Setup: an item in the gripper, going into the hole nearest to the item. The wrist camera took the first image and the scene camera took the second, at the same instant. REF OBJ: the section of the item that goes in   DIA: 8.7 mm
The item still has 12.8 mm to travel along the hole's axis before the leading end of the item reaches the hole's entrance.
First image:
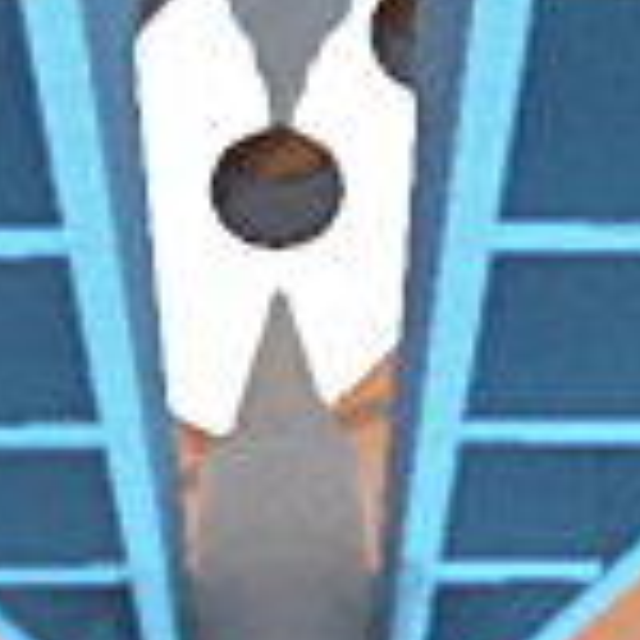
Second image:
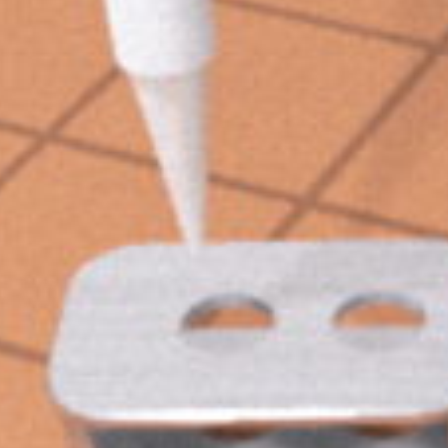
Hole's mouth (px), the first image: (277, 190)
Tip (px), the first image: (279, 293)
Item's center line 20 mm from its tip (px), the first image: (281, 429)
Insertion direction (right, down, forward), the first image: [0.00, -0.66, 0.75]
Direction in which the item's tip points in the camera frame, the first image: [0.00, -0.66, 0.75]
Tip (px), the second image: (197, 248)
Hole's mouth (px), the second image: (227, 323)
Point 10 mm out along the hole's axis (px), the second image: (217, 257)
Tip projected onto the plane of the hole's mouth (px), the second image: (210, 334)
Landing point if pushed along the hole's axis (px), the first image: (278, 220)
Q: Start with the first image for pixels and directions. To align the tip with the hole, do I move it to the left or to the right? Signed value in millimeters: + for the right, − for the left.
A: -0.1
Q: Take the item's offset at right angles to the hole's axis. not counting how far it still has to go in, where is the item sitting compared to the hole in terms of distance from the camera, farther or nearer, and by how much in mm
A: farther, 2.7 mm
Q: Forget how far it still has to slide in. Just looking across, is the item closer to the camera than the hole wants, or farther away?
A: farther away
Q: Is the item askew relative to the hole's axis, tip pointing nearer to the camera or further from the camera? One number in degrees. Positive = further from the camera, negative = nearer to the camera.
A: 0
